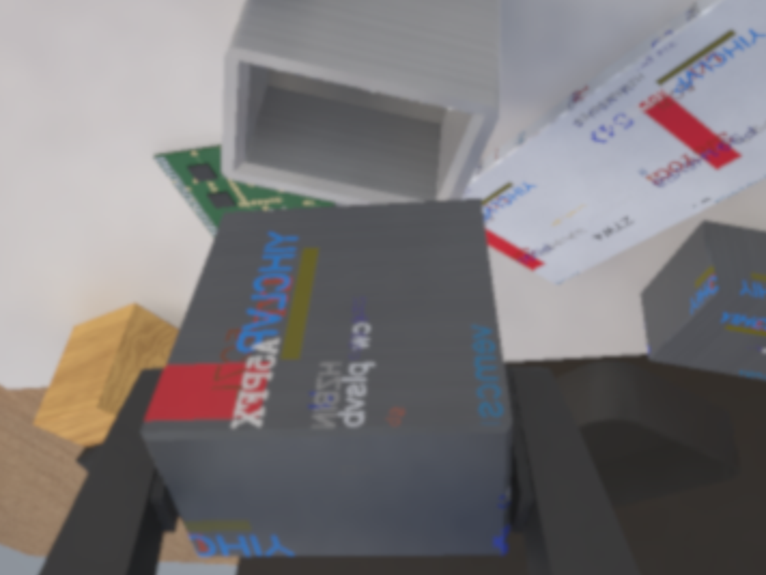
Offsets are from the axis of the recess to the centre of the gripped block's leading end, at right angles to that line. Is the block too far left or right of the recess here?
right
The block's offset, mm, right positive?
5.9 mm
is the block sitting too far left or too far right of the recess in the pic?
too far right
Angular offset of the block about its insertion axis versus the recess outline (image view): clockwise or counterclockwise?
counterclockwise
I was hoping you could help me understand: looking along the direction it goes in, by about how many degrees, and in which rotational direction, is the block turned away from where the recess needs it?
17.9° counterclockwise
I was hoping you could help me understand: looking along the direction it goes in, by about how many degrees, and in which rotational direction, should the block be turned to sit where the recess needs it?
17.9° clockwise
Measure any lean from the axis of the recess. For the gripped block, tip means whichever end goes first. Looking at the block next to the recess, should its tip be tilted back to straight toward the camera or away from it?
Its tip should be tilted back toward the camera.
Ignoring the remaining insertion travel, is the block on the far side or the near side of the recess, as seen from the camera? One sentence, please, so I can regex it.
It is on the near side.
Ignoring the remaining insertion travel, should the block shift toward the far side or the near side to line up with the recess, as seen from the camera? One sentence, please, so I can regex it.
It should shift toward the far side.
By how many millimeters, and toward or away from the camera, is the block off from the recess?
4.9 mm toward the camera.
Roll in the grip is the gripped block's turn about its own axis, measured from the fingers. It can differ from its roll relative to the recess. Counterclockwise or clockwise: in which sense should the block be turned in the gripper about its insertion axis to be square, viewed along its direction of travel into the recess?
Clockwise
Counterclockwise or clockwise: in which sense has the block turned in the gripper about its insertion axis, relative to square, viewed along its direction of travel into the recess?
Counterclockwise
